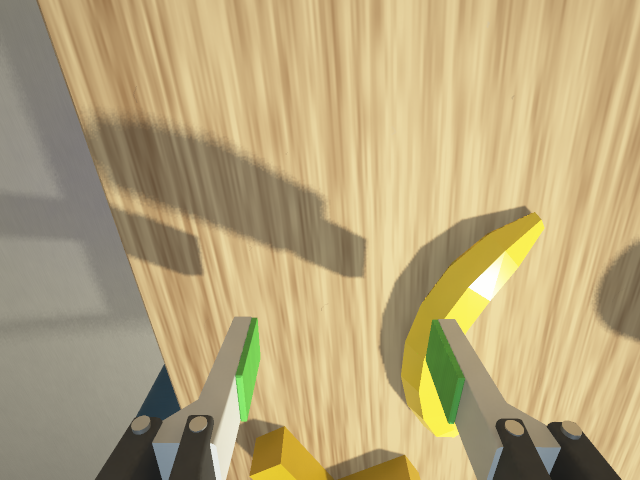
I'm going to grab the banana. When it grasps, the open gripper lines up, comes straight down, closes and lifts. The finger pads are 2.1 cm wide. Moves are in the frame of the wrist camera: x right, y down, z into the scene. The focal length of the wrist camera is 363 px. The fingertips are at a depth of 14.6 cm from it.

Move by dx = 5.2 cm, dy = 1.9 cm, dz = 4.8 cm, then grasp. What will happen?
It's held firmly, and lifts cleanly.
